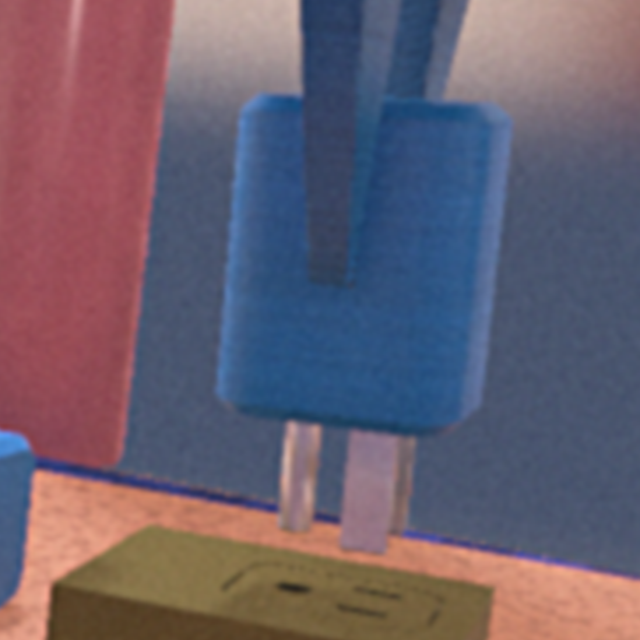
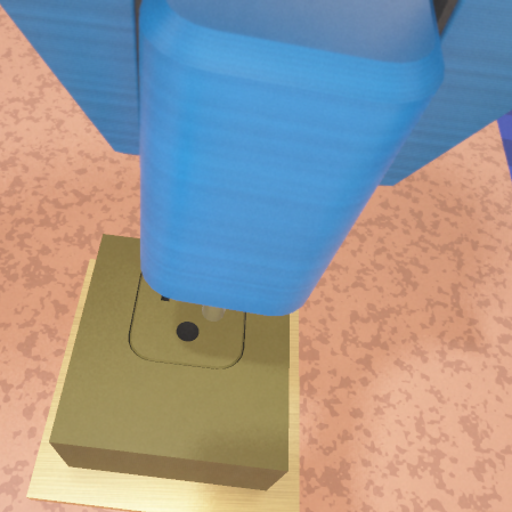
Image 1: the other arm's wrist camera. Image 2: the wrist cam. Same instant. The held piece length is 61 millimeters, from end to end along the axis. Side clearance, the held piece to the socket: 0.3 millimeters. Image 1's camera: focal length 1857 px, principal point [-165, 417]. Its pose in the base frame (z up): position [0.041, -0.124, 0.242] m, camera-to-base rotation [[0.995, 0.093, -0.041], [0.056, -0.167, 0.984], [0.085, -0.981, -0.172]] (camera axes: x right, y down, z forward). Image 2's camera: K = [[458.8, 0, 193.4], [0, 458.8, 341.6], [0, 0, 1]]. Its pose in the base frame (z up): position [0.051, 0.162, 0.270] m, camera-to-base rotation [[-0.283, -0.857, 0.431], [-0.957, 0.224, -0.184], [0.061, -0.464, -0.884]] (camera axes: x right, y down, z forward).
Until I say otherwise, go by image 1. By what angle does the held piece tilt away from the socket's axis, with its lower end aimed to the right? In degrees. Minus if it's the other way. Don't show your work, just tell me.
2
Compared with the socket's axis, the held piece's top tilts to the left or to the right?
left
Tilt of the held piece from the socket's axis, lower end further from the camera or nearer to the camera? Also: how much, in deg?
2 degrees further
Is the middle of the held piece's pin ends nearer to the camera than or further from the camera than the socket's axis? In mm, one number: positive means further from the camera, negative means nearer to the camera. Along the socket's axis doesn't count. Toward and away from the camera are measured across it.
-5.0
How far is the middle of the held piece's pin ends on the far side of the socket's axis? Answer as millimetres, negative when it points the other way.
-5.0
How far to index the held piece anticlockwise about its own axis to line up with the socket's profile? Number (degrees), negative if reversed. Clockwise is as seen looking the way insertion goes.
1
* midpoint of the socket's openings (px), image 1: [334, 595]
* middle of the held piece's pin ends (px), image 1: [335, 536]
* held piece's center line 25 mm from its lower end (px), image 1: [352, 362]
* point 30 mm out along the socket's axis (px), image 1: [361, 392]
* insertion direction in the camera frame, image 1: [-0.09, 0.98, 0.17]
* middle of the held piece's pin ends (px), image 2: [215, 289]
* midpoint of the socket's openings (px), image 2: [190, 310]
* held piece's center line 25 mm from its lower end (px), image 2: [236, 211]
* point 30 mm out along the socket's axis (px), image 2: [199, 222]
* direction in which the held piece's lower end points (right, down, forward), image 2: [-0.10, 0.44, 0.89]
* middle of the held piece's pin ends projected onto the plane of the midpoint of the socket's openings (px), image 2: [211, 313]
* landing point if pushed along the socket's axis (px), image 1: [326, 602]
